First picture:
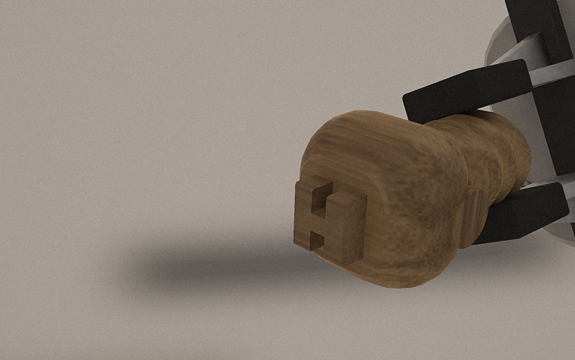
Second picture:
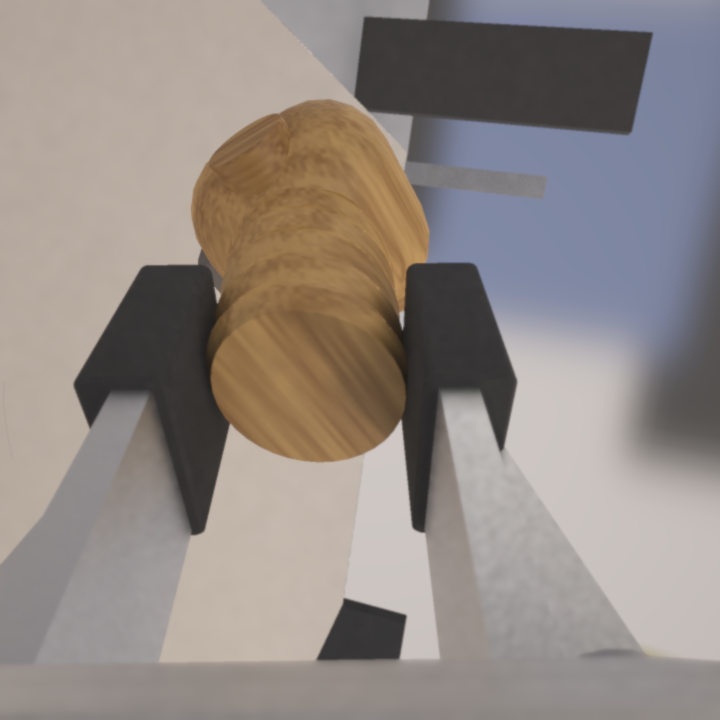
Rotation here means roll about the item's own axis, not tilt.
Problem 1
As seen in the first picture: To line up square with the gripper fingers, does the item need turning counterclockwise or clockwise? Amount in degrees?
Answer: 29 degrees counterclockwise
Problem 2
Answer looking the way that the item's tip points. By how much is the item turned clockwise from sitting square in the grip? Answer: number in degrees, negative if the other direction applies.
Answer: -29
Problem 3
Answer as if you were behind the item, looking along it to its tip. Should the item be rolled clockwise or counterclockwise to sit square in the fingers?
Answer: clockwise
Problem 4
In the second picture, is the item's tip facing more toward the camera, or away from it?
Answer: away
